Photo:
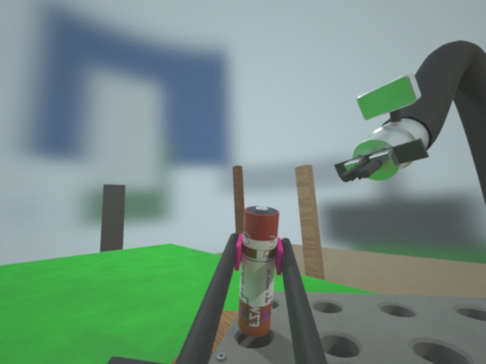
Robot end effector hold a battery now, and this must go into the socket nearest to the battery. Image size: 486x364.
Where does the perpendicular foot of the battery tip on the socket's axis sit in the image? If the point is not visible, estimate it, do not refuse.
(253, 326)

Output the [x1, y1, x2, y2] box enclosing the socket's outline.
[237, 326, 271, 346]

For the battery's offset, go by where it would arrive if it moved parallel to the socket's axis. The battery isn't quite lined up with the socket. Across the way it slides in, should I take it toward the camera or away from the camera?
toward

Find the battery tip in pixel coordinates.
(253, 323)

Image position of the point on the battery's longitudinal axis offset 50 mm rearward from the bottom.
(260, 237)

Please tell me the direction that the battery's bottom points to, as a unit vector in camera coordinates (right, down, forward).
[-0.06, 0.99, 0.11]

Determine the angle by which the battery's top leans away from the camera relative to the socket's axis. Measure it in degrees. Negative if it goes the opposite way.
-16

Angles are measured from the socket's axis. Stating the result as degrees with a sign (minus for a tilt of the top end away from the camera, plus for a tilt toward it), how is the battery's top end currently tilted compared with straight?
+16°

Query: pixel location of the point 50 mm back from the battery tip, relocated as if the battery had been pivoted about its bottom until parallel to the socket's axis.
(248, 231)

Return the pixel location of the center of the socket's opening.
(254, 335)

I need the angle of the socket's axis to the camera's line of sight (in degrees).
63°

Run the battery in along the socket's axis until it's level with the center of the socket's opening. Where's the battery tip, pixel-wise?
(254, 332)

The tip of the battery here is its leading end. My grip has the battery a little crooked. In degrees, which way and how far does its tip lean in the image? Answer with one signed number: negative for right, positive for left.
7°

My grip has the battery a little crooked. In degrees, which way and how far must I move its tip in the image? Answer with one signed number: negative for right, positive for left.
-7°

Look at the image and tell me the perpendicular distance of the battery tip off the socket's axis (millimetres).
2.8 mm
